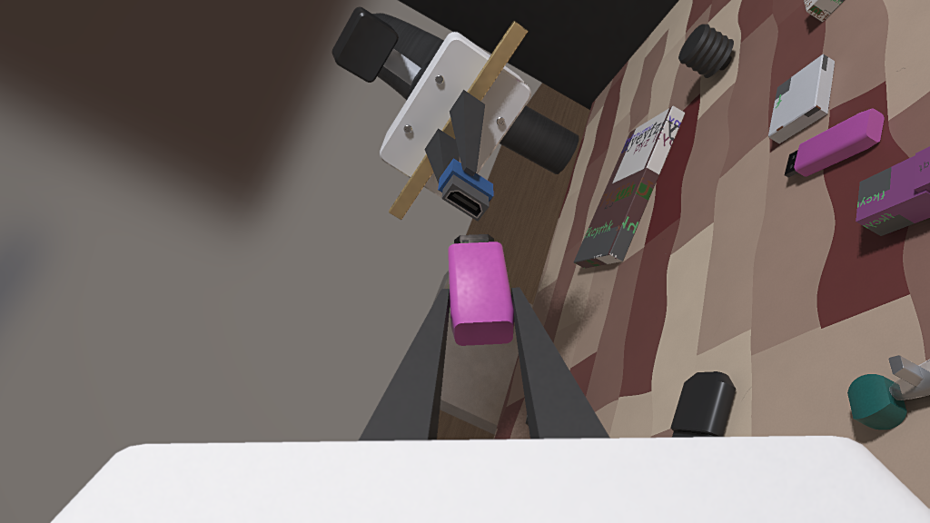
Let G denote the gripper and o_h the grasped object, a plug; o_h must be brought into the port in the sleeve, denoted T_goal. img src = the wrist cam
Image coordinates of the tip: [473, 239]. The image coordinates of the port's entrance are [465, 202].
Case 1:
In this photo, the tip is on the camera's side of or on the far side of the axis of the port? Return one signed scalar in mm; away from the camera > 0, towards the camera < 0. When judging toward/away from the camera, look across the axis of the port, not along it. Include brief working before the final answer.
Tip at [473, 239], port at [465, 202]
Gap along the axis ≈ 29.3 mm
Pushed straight in, it lands at [474, 206]
Its miss has a component of 3.8 px away from the camera
Scale that way ≈ 2.35 px/mm
Offset = 3.8 / 2.35 = 1.6 mm
So: 1.6
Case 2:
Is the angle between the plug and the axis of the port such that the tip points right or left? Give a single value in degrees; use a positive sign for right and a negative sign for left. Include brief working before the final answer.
Tip at [473, 239]
50 mm back along its center line: [483, 331]
If it were straight, that would be at [473, 319]
The difference has a component of 10.8 px right
At about 3.55 px/mm, that's 10.8 / 3.55 = 3.0 mm
Its back end leans asin(3.0 / 50) = 3° that way, so its tip points left
So: -3
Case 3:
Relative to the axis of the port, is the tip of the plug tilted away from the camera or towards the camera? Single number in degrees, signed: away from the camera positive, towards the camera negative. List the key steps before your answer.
If it were straight, the plug would be seen about 26° from end-on
It's seen about 32° from end-on
Its back end leans 32 - 26 = 6° away from the camera, so its tip points towards the camera
So: -6
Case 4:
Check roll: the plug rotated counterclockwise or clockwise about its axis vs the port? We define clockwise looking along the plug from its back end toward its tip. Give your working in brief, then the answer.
Across its tip, its midline runs from [454, 240] to [493, 238]
Matched to the port, that would run from [457, 230] to [490, 248]
So it's rolled about 36° counterclockwise
So: Counterclockwise
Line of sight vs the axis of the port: 23 degrees
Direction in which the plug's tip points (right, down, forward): [-0.04, -0.55, 0.83]
